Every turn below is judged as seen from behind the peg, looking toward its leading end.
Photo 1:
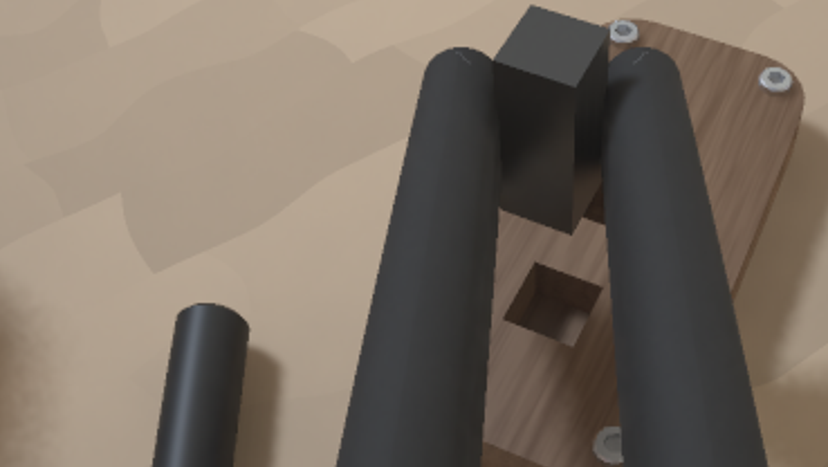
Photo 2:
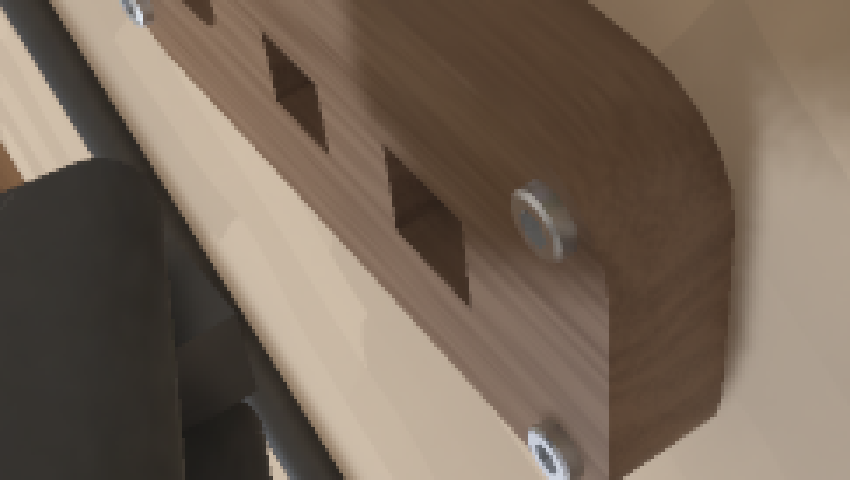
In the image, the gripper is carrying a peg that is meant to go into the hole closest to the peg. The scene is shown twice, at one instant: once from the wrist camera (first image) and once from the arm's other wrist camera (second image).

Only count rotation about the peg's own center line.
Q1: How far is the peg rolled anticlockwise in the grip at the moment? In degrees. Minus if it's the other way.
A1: -24
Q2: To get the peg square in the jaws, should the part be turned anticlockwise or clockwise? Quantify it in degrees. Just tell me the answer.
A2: 24° anticlockwise
